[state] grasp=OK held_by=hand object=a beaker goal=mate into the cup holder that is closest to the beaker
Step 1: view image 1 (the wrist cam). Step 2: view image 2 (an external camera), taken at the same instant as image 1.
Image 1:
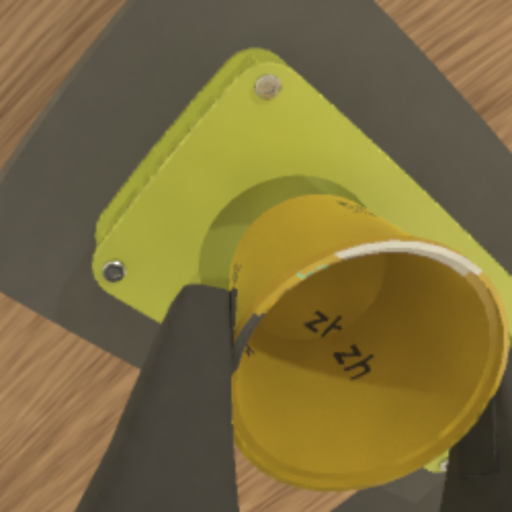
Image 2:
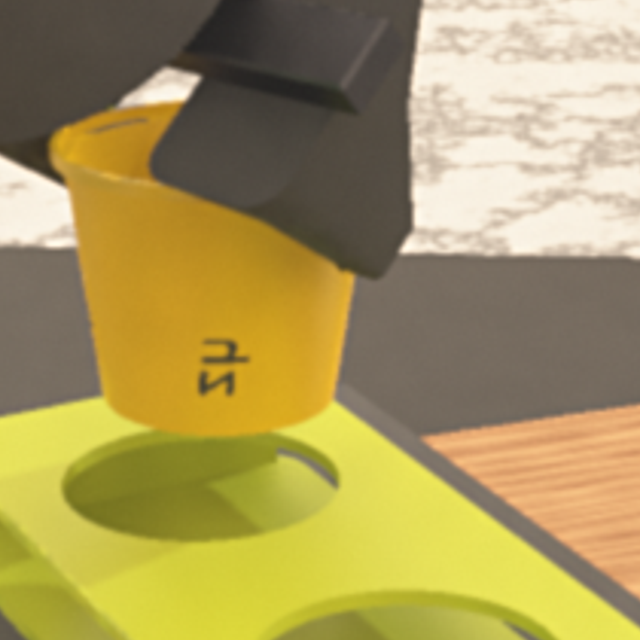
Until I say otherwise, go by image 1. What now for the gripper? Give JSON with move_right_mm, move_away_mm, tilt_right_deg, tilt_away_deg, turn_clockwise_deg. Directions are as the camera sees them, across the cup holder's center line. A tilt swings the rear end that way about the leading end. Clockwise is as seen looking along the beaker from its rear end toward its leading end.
{"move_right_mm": -2.9, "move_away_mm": 3.2, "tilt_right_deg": -1, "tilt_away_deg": 2, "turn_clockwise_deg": 0}
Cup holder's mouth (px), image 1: (290, 261)
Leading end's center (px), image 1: (311, 271)
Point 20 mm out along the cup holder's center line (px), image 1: (313, 311)
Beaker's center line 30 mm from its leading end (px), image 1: (359, 354)
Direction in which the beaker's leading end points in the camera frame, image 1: [-0.33, -0.51, 0.79]
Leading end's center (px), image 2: (218, 394)
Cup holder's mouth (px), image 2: (200, 481)
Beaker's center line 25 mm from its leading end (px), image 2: (217, 226)
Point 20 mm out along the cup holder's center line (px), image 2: (196, 351)
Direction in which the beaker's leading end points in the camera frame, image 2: [0.02, 0.94, 0.33]
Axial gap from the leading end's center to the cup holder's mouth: 12 mm
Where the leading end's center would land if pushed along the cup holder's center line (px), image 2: (220, 471)
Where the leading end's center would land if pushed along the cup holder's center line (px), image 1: (297, 244)
